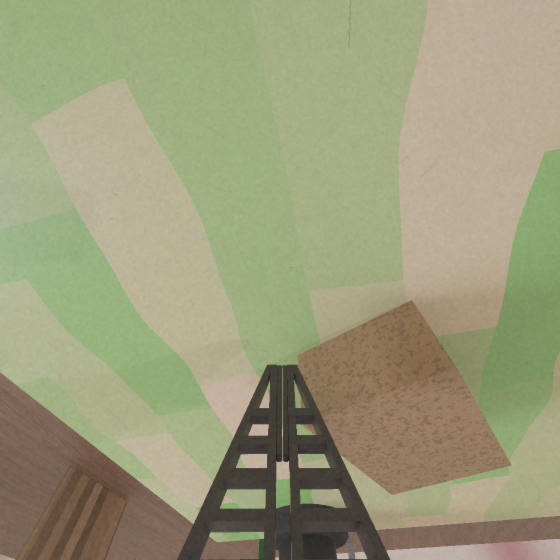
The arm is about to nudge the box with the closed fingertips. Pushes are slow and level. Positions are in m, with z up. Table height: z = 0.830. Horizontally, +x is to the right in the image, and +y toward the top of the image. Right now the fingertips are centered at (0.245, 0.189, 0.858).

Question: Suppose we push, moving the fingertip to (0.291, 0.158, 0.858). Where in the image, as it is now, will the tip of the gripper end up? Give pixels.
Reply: (374, 408)

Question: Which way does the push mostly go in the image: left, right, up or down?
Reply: right

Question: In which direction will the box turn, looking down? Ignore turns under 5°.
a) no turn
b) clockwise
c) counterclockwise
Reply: a

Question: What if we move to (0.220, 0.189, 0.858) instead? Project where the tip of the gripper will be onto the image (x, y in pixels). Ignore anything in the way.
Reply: (226, 368)

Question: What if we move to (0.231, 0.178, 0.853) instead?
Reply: (253, 374)

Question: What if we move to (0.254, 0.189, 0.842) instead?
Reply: (301, 340)
